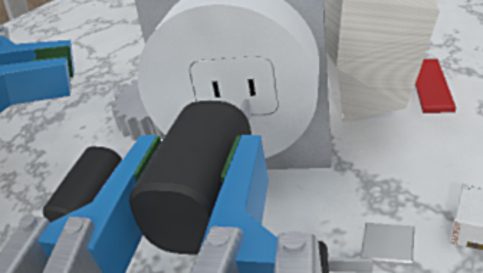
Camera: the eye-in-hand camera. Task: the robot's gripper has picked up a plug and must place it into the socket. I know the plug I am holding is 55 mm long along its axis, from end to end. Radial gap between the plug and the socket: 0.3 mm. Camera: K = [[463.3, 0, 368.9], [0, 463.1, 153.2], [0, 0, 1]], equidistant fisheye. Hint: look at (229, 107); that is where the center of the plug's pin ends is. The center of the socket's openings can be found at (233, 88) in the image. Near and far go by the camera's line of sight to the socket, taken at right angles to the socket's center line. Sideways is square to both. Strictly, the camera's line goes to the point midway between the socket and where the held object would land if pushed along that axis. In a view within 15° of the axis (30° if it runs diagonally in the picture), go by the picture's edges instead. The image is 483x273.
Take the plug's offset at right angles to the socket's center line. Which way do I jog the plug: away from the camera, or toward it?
toward

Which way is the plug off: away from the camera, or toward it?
away

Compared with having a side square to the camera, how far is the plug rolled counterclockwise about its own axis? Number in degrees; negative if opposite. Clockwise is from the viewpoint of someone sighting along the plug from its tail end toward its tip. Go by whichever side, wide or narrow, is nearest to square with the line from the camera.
32.9

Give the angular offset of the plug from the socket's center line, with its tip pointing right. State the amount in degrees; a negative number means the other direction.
5.7
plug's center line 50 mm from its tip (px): (179, 211)
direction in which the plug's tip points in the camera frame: [0.02, -0.59, 0.81]
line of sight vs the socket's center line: 33.8°
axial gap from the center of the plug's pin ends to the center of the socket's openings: 9.1 mm
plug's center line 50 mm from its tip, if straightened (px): (196, 222)
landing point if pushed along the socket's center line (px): (234, 92)
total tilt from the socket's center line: 6.0°
